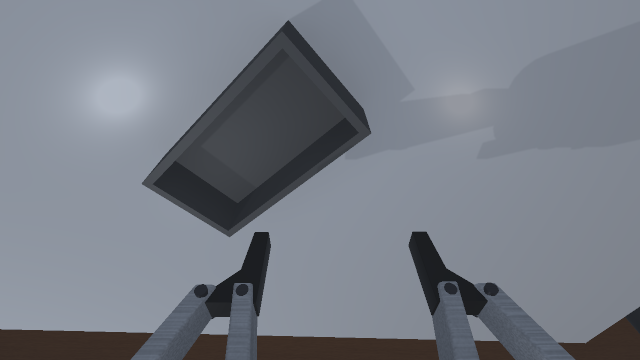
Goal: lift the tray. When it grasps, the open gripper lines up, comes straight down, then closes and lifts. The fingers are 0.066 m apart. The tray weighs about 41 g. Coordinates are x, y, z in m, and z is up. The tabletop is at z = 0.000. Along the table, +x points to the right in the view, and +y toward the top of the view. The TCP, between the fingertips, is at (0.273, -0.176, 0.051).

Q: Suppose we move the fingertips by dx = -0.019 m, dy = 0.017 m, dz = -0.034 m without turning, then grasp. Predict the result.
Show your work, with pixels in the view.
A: Open fingertips: (240, 168) and (364, 168)
Their height above the table: 0.017 m
Way in: clear.
The fingers overlap it by 0.010 m from their tips.
Width at the pads: 0.016 m
Once gripped, the pads press on it head-on.
Weight: about 41 g
Center of mass: (255, 142), 0.028 m horizontally from the middle of where it's gripped
The pads can hold that.
Answer: It's held firmly, and lifts cleanly.

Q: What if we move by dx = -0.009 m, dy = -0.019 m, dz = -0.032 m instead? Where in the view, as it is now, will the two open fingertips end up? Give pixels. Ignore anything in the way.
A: (266, 219) and (375, 218)

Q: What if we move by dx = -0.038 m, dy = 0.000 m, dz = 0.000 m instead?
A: (189, 240) and (329, 239)

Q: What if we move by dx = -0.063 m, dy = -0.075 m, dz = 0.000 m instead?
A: (183, 318) and (287, 317)

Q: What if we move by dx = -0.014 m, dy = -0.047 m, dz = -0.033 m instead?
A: (263, 247) and (361, 247)
